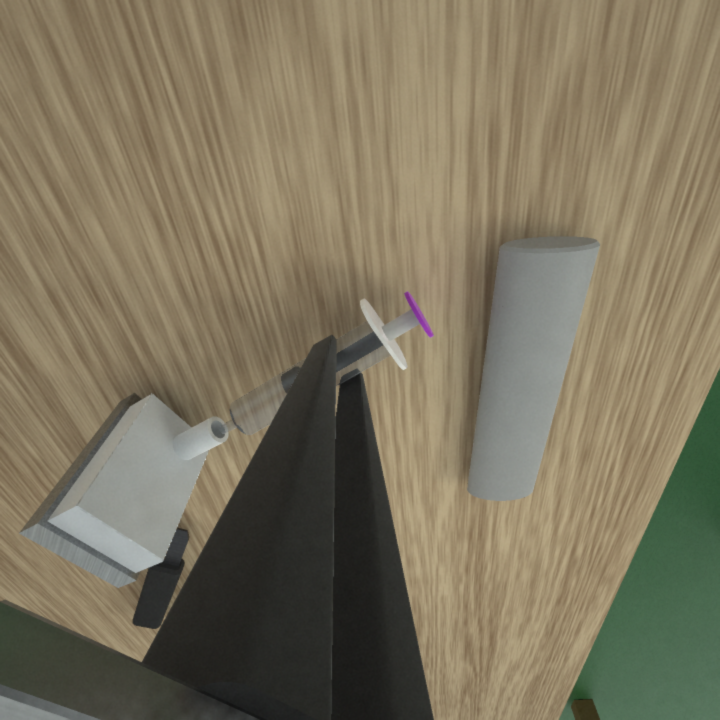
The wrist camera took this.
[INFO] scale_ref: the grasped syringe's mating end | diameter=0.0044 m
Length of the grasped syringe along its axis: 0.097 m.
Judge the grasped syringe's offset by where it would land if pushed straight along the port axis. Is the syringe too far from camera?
No
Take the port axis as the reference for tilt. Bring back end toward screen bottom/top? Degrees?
Toward screen bottom, 3°
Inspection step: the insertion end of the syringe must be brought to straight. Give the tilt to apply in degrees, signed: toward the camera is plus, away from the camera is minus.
-3°
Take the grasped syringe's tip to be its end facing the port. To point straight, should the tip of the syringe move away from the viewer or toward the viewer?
away
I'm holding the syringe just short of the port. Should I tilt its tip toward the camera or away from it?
Away from the camera.
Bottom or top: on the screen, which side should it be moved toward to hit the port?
top
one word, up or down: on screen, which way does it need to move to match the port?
up
